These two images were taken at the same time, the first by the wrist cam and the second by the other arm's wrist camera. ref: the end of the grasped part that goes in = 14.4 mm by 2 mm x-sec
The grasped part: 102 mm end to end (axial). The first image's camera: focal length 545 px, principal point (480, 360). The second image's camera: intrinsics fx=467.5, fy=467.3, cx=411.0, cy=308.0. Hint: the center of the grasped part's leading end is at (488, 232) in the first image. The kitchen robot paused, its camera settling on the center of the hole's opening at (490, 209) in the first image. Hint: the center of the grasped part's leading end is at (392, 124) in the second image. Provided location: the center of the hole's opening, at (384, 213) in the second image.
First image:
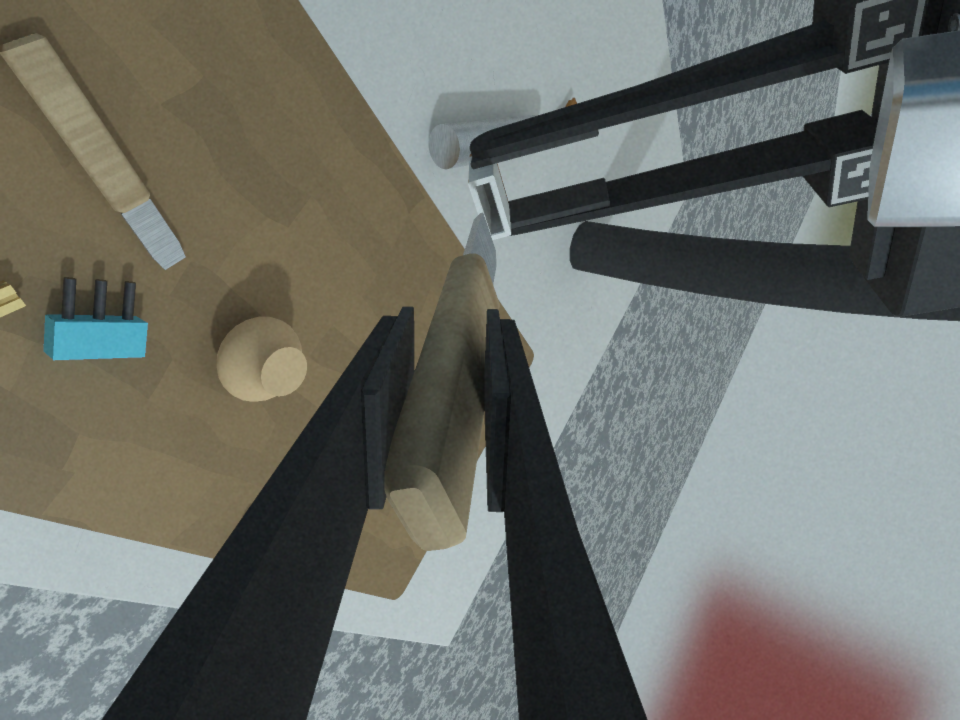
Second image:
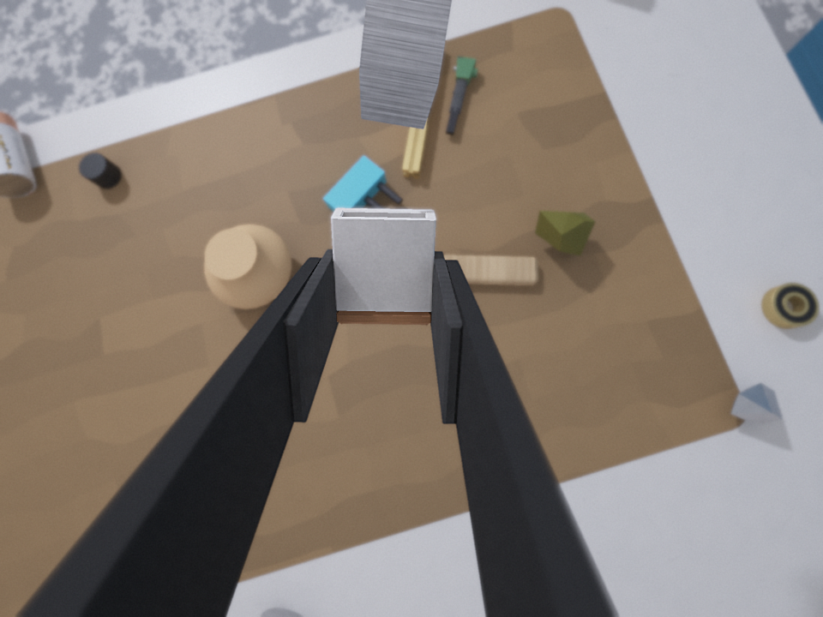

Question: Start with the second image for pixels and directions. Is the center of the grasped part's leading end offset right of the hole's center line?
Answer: yes
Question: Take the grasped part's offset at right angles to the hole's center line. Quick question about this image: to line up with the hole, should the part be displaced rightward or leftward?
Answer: It should be displaced leftward.
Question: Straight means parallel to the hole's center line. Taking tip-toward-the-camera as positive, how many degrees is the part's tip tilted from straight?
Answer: 3 degrees
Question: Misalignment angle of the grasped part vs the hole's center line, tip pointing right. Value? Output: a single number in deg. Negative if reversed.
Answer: -8
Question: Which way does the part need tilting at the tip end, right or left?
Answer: Right
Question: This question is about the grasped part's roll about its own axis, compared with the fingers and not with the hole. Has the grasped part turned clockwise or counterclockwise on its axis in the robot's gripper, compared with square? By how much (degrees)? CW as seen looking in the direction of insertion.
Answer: counterclockwise, 20 degrees
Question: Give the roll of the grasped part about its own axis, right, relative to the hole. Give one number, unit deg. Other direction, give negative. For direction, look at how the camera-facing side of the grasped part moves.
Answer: 2
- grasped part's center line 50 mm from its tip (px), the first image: (467, 321)
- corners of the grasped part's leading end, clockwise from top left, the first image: (479, 213), (483, 212), (495, 250), (492, 251)
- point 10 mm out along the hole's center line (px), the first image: (490, 225)
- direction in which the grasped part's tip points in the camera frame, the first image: [0.10, -0.57, 0.82]
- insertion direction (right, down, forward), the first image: [0.01, -0.66, 0.75]
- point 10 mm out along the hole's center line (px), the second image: (384, 163)
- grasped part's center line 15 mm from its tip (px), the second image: (404, 33)
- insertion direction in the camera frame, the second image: [-0.02, 0.89, 0.45]
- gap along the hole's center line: 17.1 mm
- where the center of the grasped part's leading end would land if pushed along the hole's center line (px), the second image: (392, 213)
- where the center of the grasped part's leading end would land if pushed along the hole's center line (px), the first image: (487, 205)
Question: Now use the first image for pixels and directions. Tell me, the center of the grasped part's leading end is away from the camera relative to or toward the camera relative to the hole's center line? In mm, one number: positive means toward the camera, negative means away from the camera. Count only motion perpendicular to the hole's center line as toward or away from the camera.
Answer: 1.5
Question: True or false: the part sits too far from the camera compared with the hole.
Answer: False
